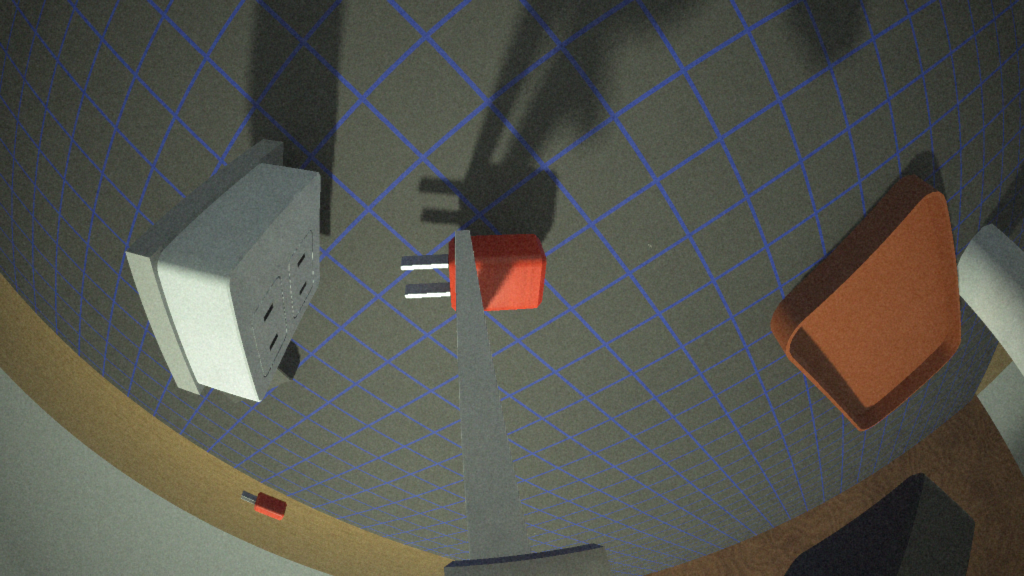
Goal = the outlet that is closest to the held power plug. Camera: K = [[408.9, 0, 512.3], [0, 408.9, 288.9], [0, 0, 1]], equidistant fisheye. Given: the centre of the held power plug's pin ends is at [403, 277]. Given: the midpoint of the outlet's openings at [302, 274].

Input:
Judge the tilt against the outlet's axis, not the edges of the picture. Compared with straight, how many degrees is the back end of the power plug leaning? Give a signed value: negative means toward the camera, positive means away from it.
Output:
-3°
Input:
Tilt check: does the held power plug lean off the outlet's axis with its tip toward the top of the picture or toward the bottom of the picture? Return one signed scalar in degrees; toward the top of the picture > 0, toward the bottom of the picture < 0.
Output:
-14
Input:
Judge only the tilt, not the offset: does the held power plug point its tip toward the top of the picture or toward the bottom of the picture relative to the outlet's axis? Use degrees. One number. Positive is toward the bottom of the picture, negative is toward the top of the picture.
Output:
14
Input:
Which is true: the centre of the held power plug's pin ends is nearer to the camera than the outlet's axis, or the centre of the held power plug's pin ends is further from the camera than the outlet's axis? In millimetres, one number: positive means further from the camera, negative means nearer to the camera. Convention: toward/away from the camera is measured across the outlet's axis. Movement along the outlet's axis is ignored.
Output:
7
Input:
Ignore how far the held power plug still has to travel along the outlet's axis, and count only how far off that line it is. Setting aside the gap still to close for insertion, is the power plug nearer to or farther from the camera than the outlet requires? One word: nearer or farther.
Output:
farther
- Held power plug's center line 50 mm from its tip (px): [539, 270]
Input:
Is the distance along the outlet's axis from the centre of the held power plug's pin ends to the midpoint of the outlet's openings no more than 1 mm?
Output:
No
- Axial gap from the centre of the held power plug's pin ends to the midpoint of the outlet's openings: 36 mm
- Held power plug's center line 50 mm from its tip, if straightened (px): [535, 304]
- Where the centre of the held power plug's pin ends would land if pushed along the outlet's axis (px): [311, 258]
